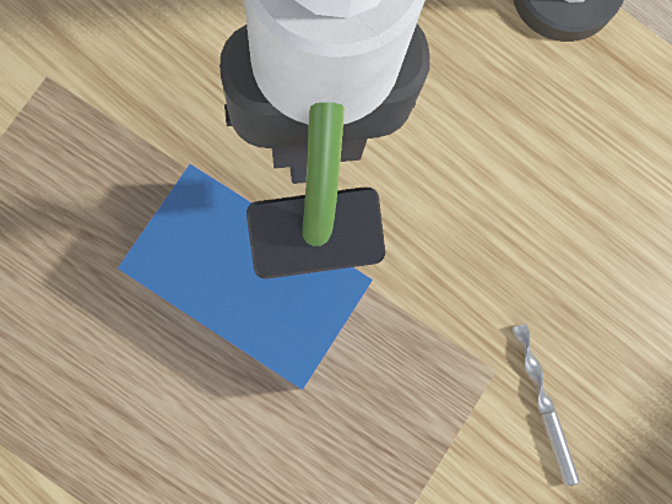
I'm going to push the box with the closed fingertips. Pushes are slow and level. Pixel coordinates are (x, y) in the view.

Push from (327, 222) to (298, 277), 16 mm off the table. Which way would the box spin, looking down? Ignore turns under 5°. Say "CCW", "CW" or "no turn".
CW
